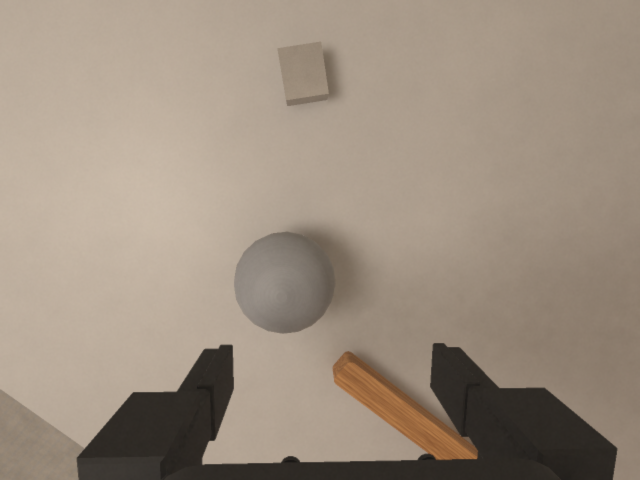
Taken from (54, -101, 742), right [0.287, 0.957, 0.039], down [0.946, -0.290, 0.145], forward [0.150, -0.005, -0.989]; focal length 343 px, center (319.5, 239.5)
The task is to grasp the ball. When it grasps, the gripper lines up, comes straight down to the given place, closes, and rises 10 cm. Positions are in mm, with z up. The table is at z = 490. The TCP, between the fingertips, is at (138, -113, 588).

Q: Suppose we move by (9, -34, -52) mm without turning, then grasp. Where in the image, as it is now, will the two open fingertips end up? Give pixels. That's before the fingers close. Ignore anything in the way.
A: (203, 353) and (354, 352)

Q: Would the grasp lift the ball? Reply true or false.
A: false

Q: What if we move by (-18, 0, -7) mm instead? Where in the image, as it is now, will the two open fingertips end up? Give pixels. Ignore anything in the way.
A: (224, 326) and (417, 326)

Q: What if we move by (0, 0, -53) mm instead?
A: (251, 323) and (401, 323)

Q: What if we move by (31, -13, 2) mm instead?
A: (228, 433) and (422, 430)

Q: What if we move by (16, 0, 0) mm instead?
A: (244, 396) and (438, 394)
